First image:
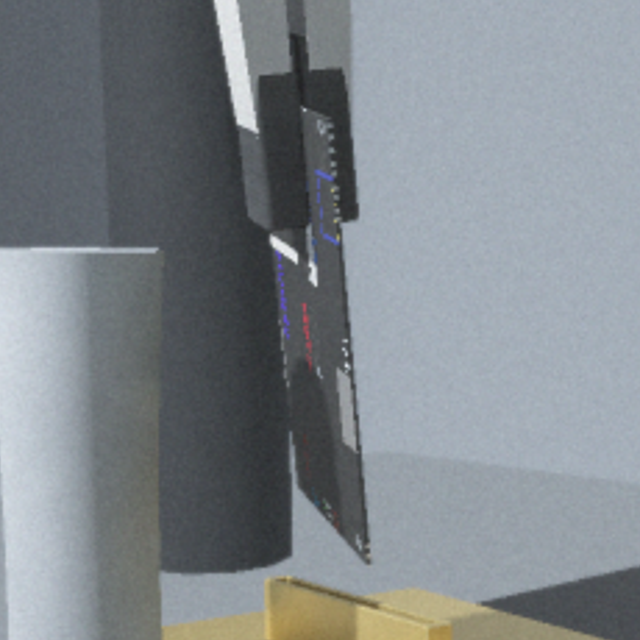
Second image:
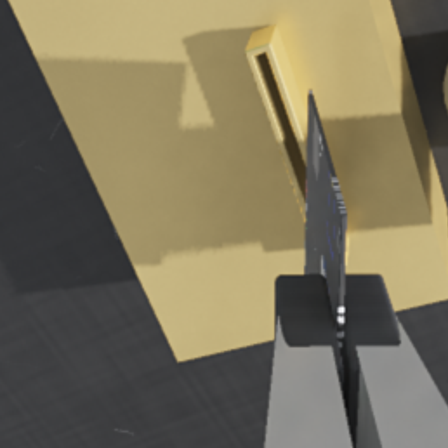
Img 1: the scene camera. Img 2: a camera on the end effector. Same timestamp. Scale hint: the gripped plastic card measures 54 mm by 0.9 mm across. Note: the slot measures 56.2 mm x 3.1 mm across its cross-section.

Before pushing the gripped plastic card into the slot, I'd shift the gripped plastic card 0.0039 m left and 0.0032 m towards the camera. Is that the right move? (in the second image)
No. Tilt the gripped plastic card's rear end 6° left and 9° away from the camera, pivoting on its tip. Twist it 19° counterclockwise, as seen from its rear end. Then make that move, and push it straight in.
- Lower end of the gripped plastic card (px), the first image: [332, 524]
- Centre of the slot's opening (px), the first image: [353, 599]
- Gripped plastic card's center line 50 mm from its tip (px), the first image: [309, 288]
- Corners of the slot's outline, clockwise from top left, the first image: [274, 578], [286, 576], [441, 622], [428, 624]
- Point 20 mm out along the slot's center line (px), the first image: [352, 504]
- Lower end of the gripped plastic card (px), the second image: [307, 209]
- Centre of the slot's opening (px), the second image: [298, 165]
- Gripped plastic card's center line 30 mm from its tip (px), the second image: [315, 255]
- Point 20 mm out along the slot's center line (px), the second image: [291, 202]
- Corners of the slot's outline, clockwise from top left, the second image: [252, 56], [265, 52], [339, 263], [327, 266]
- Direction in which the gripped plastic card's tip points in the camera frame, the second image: [0.03, -0.46, 0.89]
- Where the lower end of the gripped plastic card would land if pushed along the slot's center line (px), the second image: [312, 180]
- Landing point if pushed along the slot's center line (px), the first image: [332, 596]
